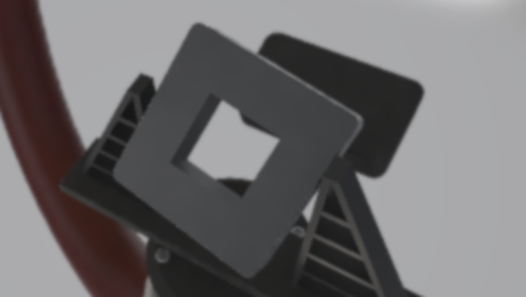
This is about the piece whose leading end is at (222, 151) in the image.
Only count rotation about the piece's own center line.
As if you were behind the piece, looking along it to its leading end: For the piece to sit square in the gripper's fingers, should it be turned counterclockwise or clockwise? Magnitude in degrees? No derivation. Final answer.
10 degrees clockwise
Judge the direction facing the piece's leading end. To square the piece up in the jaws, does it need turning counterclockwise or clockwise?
counterclockwise
